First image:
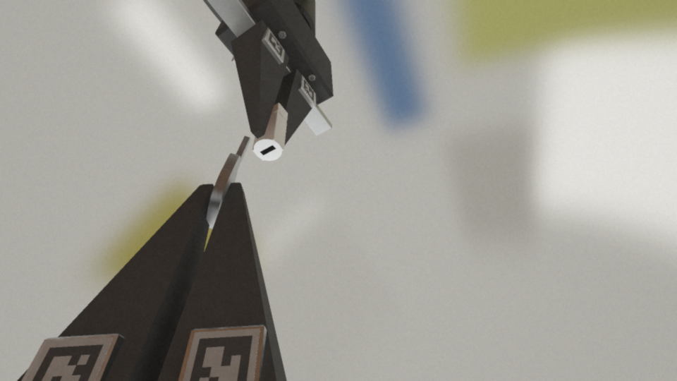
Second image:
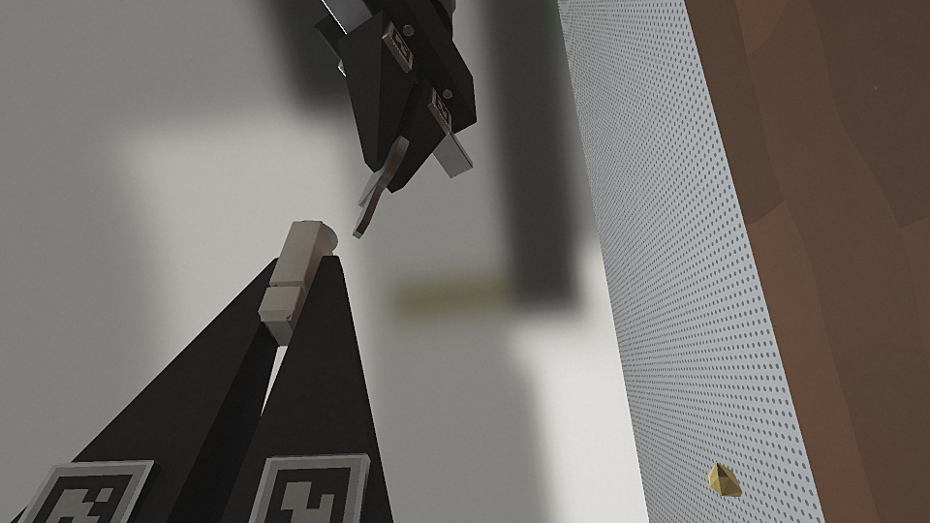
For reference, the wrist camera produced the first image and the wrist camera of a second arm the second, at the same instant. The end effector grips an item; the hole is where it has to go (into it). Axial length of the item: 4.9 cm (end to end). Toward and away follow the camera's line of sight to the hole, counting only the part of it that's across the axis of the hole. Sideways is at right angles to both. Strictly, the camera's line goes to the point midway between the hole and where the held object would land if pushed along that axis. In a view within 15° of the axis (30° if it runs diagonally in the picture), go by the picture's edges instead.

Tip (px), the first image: (247,139)
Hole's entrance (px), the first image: (267,150)
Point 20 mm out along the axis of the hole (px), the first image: (263,178)
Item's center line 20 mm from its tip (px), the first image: (235,166)
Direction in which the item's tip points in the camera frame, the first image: [0.05, -0.68, 0.73]
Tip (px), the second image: (357,234)
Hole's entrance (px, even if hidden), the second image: (313,238)
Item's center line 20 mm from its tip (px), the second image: (373,197)
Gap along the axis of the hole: 3 mm
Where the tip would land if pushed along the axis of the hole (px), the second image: (356,241)
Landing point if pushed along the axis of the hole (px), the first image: (248,135)
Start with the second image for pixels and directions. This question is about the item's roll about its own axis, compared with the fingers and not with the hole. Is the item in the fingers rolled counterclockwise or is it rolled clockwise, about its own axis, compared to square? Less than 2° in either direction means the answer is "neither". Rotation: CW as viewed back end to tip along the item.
Clockwise
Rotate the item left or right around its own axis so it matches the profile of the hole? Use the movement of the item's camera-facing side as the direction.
Left
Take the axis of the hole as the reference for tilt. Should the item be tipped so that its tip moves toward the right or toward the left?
Its tip should move toward the right.
